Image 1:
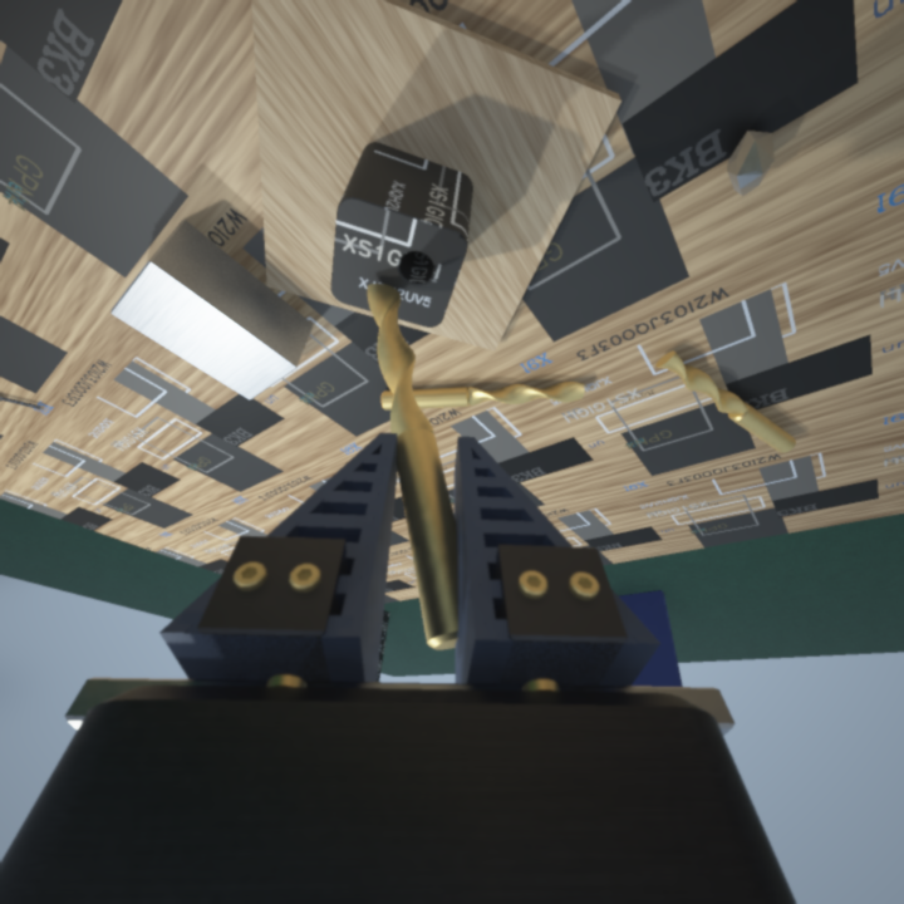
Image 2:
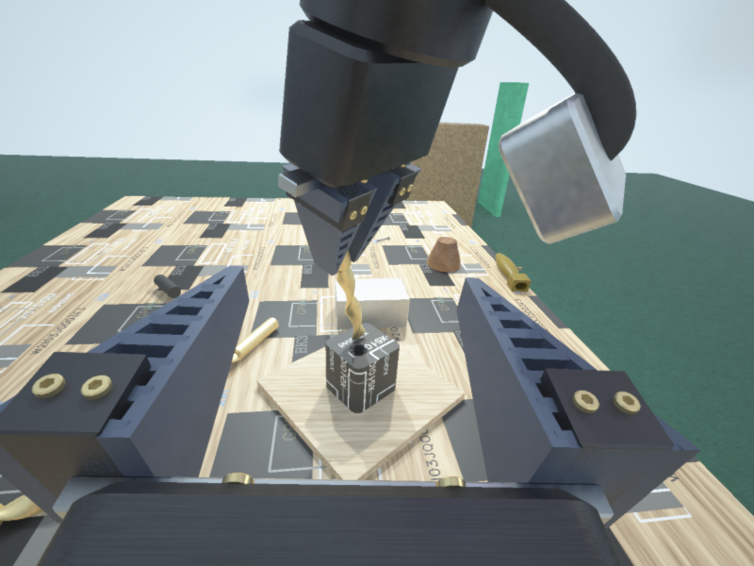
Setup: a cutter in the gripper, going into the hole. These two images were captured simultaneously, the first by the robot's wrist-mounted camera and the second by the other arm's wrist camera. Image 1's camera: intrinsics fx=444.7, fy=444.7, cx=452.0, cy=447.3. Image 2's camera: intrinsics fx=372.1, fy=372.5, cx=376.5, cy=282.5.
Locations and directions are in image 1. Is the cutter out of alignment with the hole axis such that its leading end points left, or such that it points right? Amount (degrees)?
16 degrees left
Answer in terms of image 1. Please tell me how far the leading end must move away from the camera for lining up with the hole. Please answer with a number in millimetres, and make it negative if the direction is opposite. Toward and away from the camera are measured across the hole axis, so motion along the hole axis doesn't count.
-10.9
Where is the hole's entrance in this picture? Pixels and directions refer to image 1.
[416, 268]
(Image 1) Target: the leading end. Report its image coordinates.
[383, 290]
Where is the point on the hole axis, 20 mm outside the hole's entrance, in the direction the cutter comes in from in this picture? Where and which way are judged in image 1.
[408, 305]
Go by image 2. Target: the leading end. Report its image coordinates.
[358, 334]
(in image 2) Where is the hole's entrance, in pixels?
[358, 349]
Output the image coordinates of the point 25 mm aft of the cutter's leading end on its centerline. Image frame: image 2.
[353, 311]
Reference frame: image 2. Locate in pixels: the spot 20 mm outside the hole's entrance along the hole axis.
[359, 326]
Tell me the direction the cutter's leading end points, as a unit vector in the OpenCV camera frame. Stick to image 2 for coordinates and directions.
[0.12, 0.74, 0.66]
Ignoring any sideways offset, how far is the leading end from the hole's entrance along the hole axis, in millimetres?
2.5 mm
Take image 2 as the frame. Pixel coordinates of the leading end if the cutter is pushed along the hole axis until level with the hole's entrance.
[358, 337]
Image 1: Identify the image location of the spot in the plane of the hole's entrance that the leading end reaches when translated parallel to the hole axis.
[384, 286]
